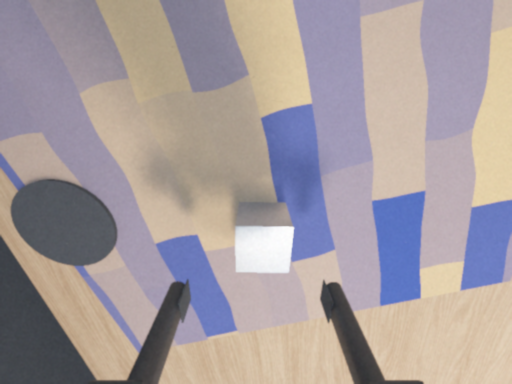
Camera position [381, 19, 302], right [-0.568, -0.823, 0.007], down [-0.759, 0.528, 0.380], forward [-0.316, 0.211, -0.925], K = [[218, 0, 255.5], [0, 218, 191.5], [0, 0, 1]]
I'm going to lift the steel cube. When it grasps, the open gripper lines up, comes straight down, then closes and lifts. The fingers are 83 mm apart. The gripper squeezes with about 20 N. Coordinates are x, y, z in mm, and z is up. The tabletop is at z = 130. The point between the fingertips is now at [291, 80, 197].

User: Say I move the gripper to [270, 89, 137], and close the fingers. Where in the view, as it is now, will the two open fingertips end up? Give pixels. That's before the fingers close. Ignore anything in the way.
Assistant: [215, 256] and [304, 256]

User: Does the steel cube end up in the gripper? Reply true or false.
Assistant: false

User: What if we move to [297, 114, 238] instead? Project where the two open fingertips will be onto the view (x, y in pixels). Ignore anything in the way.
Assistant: [103, 379] and [276, 379]

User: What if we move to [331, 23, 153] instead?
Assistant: [230, 168] and [347, 169]

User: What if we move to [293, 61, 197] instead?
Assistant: [211, 273] and [346, 273]

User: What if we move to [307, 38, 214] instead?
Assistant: [223, 258] and [389, 259]
